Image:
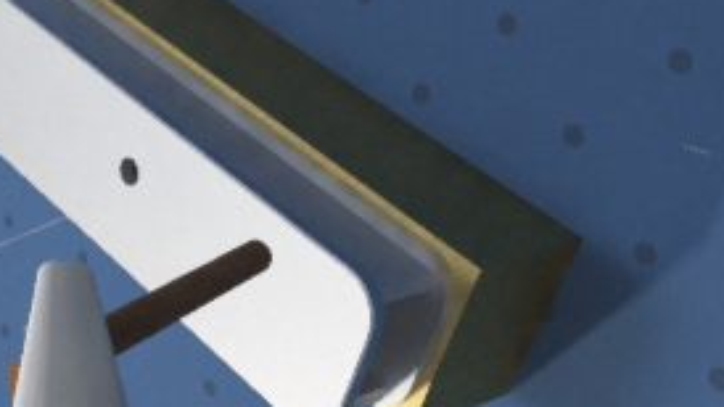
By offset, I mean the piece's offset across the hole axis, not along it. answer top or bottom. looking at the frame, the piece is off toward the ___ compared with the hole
bottom

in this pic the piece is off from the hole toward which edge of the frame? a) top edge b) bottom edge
b

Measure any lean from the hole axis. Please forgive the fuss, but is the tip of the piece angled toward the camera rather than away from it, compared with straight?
No

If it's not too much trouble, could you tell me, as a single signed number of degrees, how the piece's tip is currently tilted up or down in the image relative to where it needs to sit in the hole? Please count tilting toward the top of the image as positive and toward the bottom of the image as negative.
+5.0°

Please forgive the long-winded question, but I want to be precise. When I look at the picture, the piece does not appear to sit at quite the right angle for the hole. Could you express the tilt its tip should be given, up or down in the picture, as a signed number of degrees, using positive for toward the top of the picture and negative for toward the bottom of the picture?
-5.0°

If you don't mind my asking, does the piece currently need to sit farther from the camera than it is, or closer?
farther
